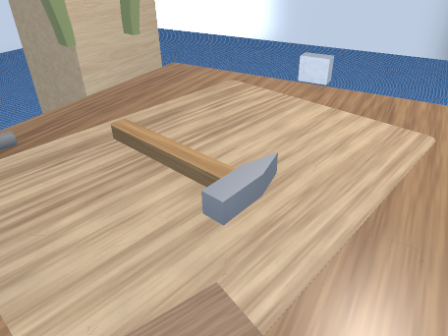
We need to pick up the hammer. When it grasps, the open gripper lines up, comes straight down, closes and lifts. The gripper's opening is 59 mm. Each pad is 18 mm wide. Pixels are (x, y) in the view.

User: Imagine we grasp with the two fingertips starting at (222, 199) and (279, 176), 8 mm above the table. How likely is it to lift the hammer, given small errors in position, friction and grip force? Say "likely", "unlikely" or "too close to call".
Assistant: unlikely
